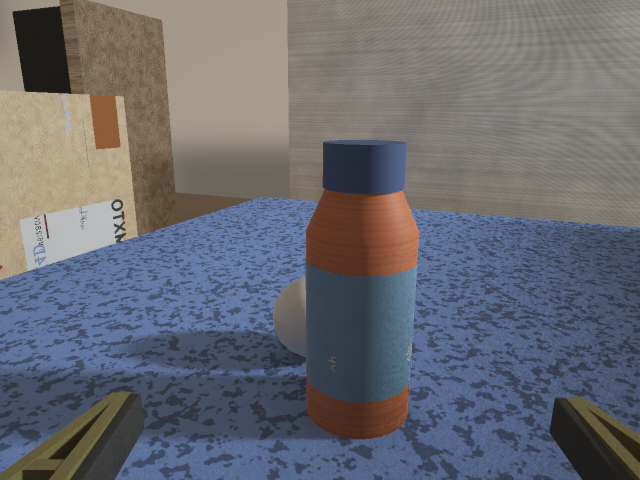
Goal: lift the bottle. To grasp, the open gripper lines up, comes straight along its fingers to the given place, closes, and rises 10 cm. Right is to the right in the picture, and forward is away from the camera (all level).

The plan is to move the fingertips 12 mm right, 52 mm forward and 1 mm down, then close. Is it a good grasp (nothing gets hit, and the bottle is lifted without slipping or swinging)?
No.
